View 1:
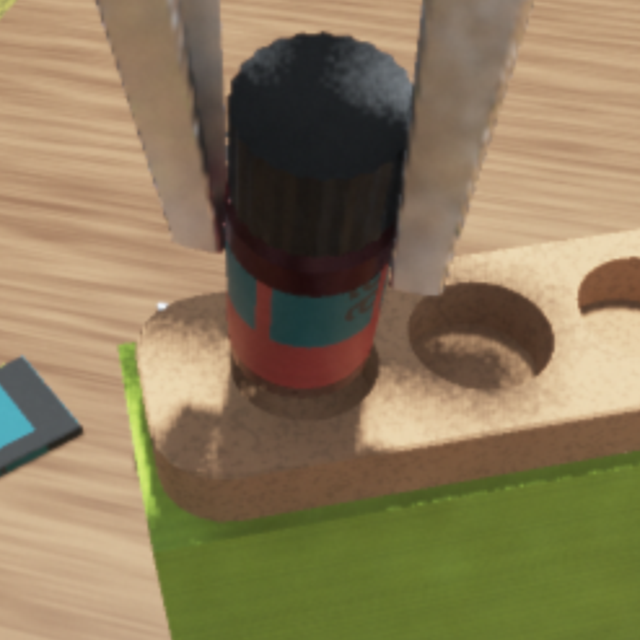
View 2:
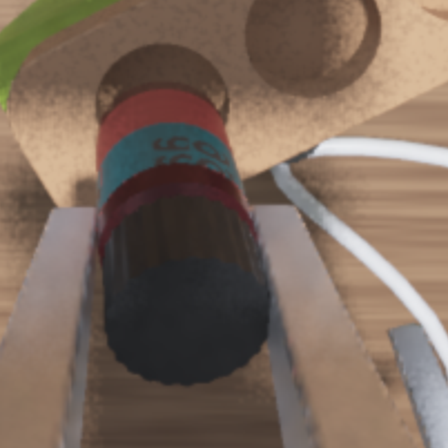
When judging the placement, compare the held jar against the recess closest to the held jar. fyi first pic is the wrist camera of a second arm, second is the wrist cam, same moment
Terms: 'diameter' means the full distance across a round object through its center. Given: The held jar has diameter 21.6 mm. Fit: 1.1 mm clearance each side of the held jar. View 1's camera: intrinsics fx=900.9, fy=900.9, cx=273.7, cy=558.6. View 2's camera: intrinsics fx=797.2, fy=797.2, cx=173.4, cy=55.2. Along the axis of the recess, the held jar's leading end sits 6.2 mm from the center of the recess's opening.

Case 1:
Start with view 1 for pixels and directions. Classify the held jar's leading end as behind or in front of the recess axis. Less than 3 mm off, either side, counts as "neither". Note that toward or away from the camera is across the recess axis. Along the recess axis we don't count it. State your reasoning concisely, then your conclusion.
View 1: leading end at (299, 342), recess at (304, 362)
View 2: leading end at (159, 132), recess at (162, 108)
Let g be the gap along the axis, d the offset away from view 1's camera, and s the offset to the right in view 1
s ≈ -1.0 mm
In view 1 it looks 2.8 mm out along the axis: 0.67 g + 0.74 d = 2.8
In view 2 it looks 4.0 mm out along the axis: 0.35 g - 0.92 d - 0.18 s = 4.0
Solving: g = 6.2 mm, d = -1.8 mm
Final answer: neither

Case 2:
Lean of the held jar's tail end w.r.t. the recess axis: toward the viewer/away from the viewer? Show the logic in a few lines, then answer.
Leading end at (299, 342)
30 mm back along its center line: (313, 201)
If it were straight, that would be at (306, 170)
The difference has a component of 27.6 px toward the viewer
At about 5.43 px/mm, that's 27.6 / 5.43 = 5.1 mm
Its tail end leans asin(5.1 / 30) = 10° that way, so its leading end points away from the viewer
Final answer: Toward

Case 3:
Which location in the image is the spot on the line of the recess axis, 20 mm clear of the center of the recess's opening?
(309, 263)

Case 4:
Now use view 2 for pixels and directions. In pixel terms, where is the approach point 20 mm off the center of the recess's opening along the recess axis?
(164, 153)

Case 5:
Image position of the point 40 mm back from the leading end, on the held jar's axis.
(185, 298)

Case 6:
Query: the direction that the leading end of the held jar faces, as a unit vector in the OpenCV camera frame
[-0.10, -0.43, 0.90]

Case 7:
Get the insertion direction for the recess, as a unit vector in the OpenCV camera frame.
[-0.03, -0.29, 0.96]

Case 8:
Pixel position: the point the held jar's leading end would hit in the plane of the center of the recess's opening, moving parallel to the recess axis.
(159, 118)

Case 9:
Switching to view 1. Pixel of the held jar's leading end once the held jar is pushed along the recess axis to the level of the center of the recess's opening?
(298, 370)
